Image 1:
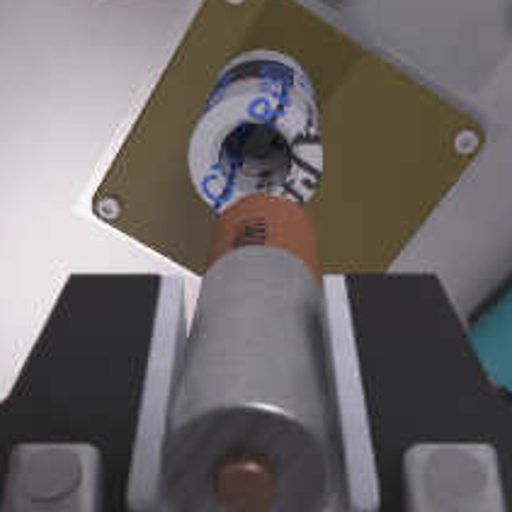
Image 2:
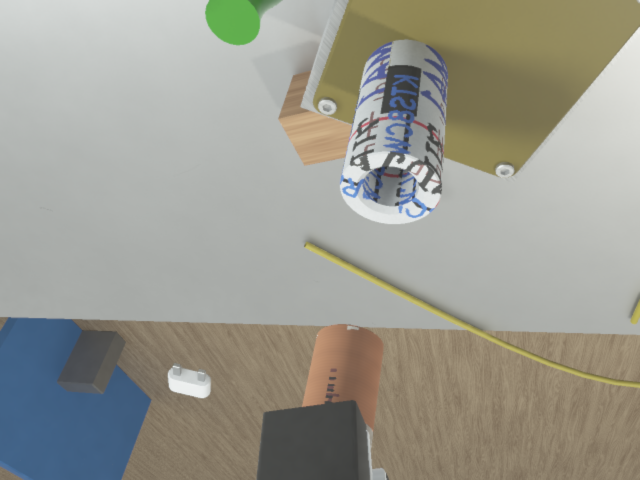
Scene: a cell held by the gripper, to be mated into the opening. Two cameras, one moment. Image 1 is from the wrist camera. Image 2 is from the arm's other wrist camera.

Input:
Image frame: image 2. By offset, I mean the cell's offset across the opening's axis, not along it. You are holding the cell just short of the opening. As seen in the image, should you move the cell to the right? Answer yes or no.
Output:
Yes

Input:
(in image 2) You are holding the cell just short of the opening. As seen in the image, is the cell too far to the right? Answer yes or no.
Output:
No

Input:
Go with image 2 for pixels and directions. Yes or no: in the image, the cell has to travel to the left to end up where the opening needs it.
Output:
No

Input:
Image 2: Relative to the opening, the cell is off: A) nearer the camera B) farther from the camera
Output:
A

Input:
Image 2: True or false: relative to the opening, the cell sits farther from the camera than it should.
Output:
False
